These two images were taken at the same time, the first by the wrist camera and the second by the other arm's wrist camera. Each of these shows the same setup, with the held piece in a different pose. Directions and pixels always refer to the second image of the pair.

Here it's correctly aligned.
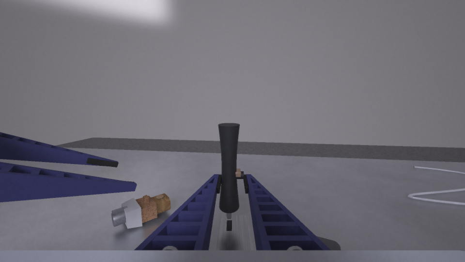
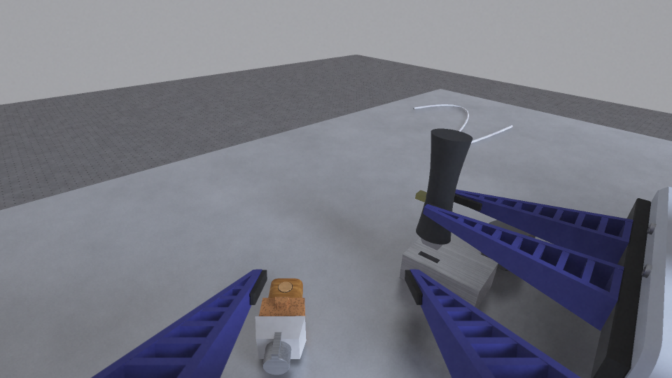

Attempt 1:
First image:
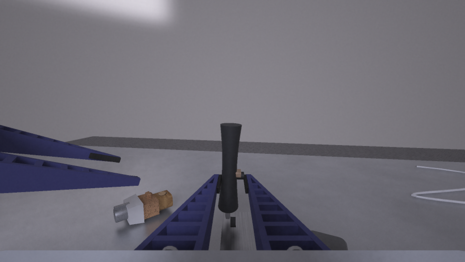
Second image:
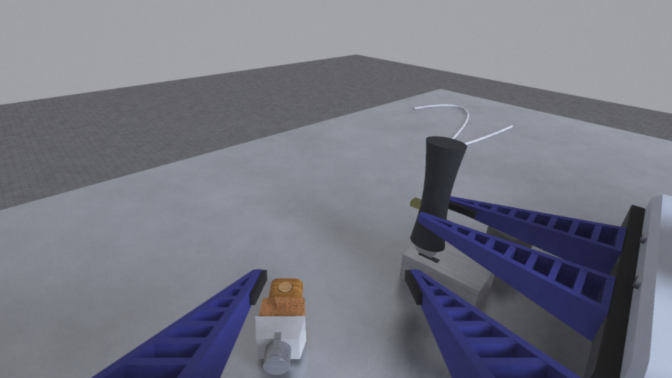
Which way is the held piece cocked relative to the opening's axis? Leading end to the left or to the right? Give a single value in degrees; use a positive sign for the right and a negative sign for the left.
-1
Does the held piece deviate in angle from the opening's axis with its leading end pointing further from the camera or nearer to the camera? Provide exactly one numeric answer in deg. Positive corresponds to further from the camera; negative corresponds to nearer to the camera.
-2
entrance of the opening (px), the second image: [428, 257]

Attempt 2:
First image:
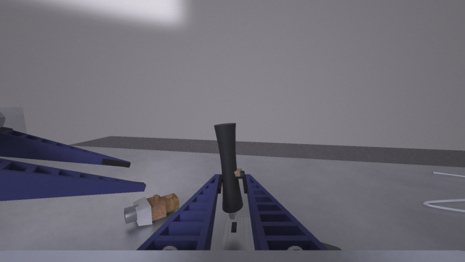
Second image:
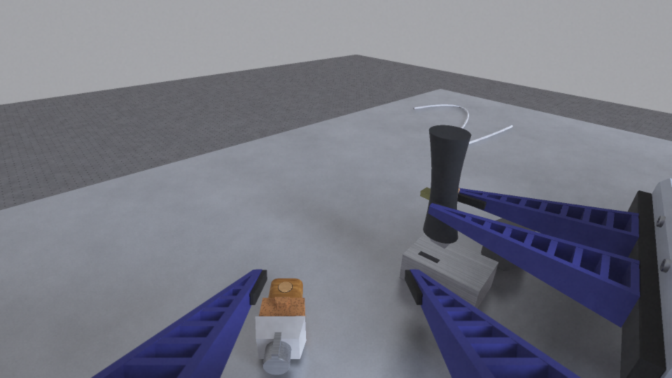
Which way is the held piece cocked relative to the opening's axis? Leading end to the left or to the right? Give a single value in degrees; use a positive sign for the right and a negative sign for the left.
+4
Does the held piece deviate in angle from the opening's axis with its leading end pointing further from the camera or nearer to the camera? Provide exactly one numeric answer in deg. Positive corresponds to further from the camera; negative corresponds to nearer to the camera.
+4
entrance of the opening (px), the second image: [428, 257]

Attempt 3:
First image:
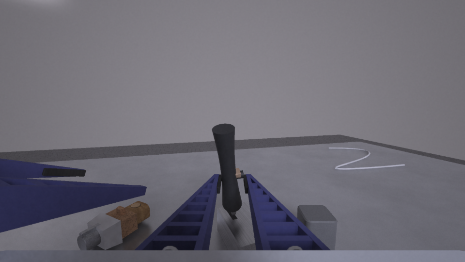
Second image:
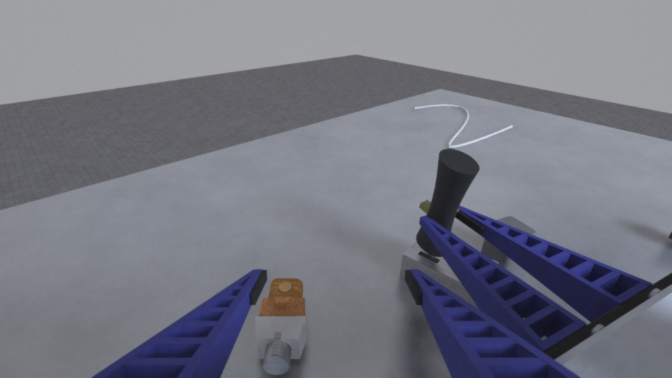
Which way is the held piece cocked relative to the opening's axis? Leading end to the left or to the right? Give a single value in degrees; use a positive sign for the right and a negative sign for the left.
-5
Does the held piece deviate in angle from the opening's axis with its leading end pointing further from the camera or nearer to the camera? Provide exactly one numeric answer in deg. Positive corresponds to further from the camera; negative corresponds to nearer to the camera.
+12
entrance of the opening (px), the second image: [428, 257]

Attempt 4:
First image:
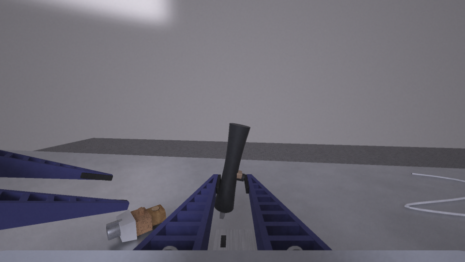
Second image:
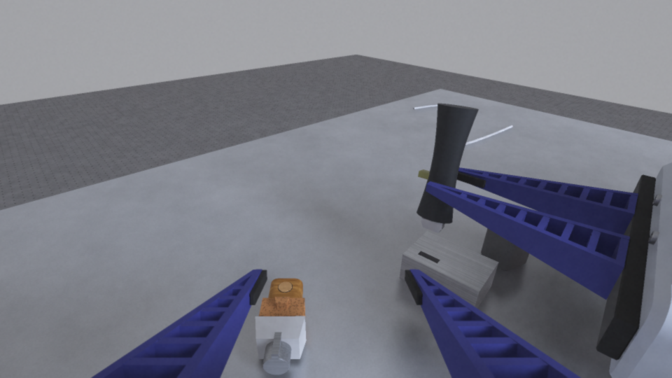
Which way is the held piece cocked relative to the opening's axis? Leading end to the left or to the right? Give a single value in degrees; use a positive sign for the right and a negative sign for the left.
-2
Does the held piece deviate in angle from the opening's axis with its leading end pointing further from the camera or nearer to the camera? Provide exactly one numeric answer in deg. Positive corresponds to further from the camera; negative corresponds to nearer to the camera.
-11
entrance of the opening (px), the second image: [428, 257]

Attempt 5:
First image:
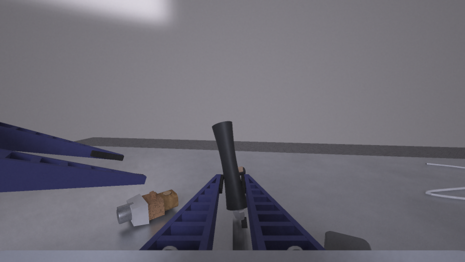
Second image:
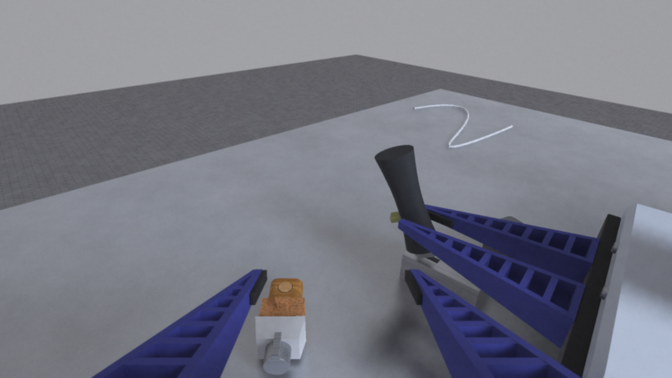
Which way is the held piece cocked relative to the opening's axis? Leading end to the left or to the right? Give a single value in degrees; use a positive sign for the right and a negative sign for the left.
+21
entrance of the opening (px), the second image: [428, 257]
